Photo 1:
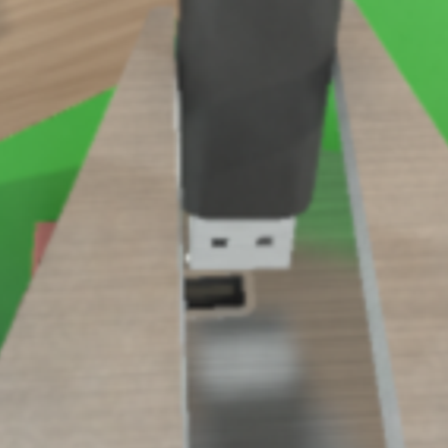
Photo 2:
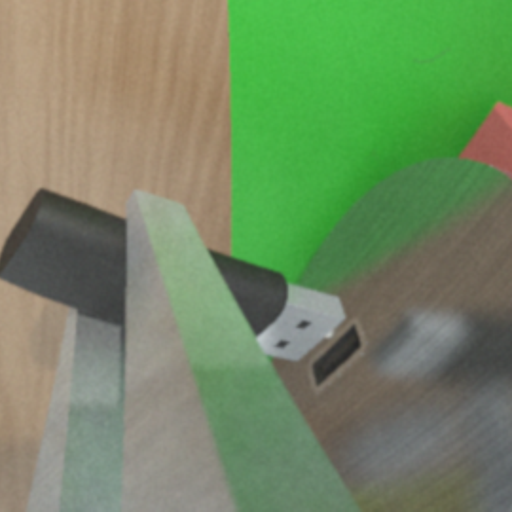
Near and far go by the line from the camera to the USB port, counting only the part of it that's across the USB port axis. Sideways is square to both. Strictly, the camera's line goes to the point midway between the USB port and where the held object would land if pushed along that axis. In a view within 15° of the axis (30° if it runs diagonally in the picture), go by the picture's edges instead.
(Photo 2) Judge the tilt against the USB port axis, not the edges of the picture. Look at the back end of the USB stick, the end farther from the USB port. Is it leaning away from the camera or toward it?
Toward it
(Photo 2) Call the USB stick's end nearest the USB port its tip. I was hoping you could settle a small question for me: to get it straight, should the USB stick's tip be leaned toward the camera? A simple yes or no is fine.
Yes
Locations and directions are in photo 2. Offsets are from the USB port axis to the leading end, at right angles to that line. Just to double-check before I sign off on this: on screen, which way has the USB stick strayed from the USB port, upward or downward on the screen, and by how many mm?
Upward, 3.8 mm
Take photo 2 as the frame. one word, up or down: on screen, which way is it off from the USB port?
up
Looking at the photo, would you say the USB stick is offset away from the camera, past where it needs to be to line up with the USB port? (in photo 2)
No
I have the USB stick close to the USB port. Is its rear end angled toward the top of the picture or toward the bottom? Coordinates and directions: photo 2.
Top
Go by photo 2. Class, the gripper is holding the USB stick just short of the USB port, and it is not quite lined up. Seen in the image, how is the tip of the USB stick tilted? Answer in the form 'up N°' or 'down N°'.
down 2°
